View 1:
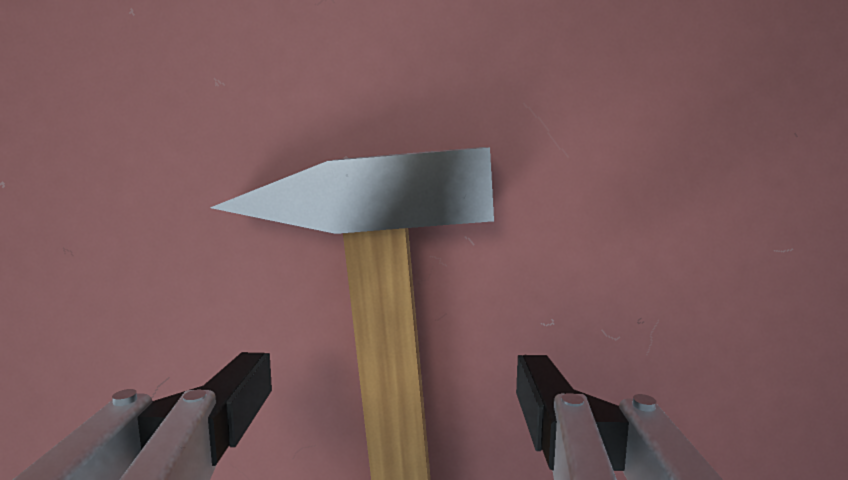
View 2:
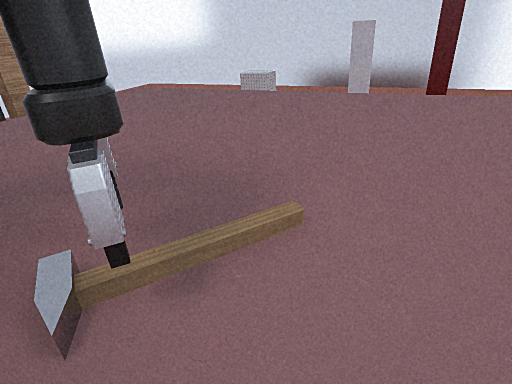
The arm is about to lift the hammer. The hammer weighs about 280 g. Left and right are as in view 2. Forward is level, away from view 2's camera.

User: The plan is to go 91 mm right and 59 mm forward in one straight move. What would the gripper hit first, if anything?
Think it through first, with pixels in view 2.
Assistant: Path of the gripper's tip: [117, 231] to [247, 187]
Height above the table: 43 mm to 43 mm
Nothing is in the way.
Answer: Nothing
